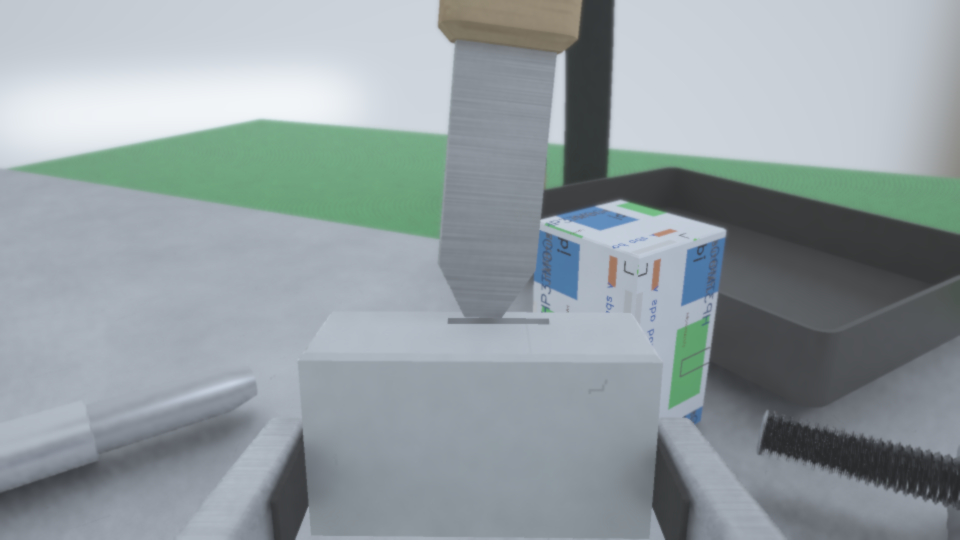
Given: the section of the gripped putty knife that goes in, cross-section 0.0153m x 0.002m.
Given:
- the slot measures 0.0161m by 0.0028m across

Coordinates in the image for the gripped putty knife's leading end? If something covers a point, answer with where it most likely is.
(482, 317)
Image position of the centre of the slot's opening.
(498, 321)
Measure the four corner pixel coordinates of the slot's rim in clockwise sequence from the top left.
(447, 317), (549, 318), (550, 324), (446, 323)
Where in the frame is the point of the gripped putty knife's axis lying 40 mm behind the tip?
(505, 55)
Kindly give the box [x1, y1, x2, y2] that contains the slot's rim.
[446, 317, 550, 324]
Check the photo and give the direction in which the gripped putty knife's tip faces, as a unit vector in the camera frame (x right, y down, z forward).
[-0.09, 0.99, 0.15]
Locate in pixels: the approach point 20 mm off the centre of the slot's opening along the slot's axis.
(499, 194)
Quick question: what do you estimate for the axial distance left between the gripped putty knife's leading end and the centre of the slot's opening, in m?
0.0005 m
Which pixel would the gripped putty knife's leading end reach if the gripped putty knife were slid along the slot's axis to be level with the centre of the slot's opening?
(482, 320)
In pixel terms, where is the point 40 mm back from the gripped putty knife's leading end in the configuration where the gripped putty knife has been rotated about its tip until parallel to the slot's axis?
(482, 50)
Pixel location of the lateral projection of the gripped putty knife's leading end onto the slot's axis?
(498, 317)
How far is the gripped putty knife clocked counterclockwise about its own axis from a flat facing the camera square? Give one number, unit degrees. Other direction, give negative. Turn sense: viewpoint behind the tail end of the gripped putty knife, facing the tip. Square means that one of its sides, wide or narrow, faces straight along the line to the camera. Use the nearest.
+13.7
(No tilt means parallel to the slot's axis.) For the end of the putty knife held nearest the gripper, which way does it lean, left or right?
right
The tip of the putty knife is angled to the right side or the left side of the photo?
It is angled to the left side.
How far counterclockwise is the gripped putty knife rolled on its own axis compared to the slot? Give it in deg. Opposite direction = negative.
+13.0
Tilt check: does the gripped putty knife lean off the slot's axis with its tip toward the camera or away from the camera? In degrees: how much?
Toward, 6.9 degrees
